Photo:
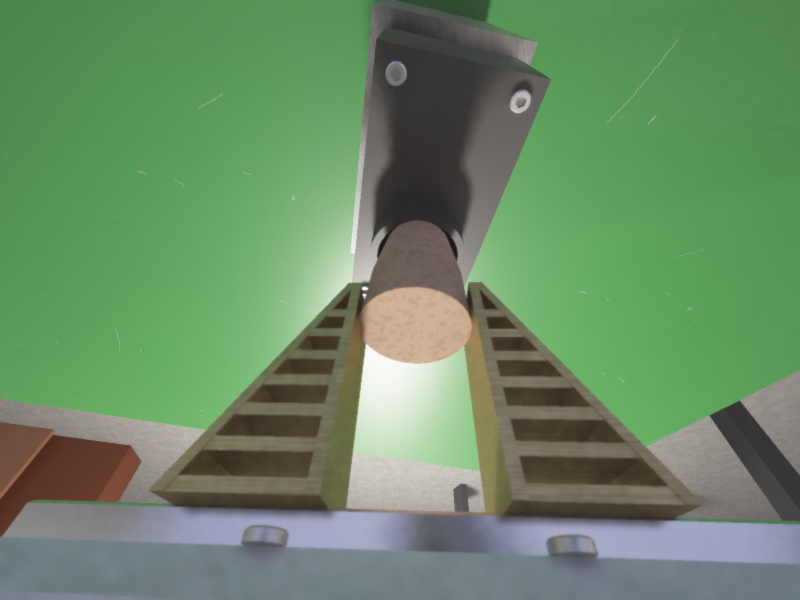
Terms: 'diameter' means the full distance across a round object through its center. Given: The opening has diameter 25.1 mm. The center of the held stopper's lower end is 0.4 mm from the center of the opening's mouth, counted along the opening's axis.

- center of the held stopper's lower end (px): (417, 248)
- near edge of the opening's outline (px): (416, 222)
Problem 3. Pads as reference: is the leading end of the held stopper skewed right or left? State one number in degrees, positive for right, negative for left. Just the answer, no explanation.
1.7
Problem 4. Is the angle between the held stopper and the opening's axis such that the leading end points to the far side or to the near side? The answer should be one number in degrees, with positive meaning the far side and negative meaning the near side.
0.6
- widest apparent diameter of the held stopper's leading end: 62 px
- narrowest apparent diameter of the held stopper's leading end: 52 px
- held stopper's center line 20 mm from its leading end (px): (415, 292)
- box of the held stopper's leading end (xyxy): [386, 220, 448, 273]
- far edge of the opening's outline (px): (417, 288)
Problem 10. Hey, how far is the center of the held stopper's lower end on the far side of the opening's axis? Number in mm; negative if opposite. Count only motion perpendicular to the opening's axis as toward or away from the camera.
-3.8
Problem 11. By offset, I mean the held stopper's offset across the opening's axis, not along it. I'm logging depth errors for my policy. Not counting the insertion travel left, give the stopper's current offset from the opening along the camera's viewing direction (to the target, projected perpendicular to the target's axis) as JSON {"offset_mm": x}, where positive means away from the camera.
{"offset_mm": -3.8}
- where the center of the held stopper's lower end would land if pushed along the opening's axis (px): (417, 247)
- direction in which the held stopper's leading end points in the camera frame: [0.06, -0.68, 0.73]
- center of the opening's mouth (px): (417, 258)
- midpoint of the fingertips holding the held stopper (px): (414, 306)
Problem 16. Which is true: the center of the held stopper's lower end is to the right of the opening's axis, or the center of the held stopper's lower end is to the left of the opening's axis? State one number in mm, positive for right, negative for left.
0.1
